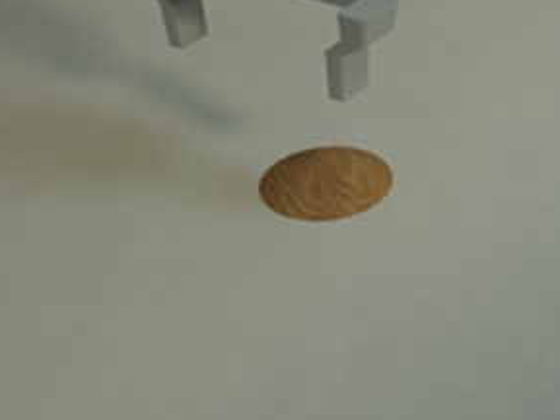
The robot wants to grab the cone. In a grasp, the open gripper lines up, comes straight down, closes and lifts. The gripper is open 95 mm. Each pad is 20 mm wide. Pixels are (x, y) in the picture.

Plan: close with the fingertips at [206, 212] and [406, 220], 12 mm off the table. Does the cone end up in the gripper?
No
